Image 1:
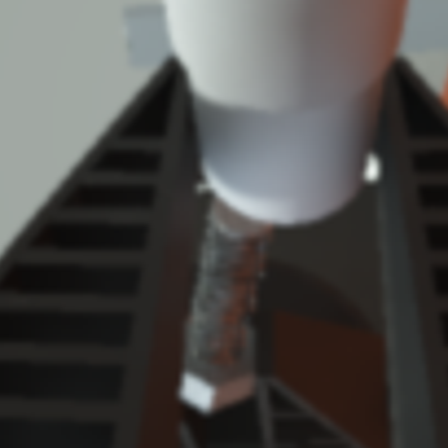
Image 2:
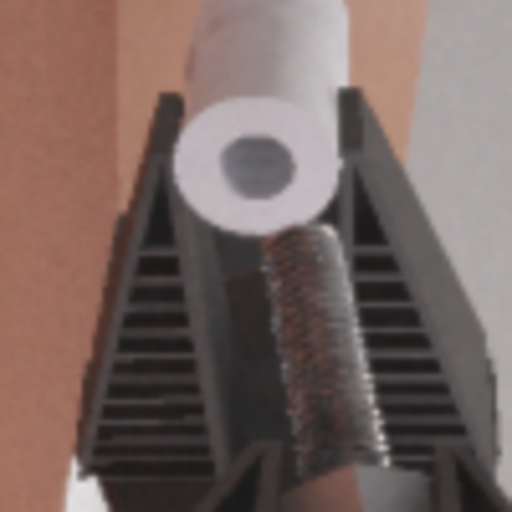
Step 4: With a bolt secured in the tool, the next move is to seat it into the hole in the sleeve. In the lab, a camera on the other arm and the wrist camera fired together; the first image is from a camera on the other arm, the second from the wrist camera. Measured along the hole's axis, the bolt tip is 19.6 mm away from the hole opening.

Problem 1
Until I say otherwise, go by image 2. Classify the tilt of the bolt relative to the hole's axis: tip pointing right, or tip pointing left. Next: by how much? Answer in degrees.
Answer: Left, 12°
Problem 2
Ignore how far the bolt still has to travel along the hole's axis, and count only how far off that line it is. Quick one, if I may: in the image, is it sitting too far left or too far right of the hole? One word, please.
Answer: right
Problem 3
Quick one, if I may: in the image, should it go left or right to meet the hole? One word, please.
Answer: left
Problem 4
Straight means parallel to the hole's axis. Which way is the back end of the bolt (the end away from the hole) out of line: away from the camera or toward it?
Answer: Away from the camera
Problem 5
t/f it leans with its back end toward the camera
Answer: false
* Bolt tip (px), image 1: (243, 210)
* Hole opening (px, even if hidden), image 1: (286, 146)
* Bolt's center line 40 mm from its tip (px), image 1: (211, 359)
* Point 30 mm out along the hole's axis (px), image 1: (286, 245)
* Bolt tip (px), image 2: (299, 245)
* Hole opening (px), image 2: (256, 168)
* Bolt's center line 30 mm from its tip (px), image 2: (342, 455)
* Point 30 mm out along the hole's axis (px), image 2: (242, 302)
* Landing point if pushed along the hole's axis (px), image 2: (303, 163)
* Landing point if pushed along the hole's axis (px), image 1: (237, 142)
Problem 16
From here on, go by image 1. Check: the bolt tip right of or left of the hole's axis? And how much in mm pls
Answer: Left, 6.5 mm
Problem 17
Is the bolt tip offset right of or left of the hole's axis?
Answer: Left
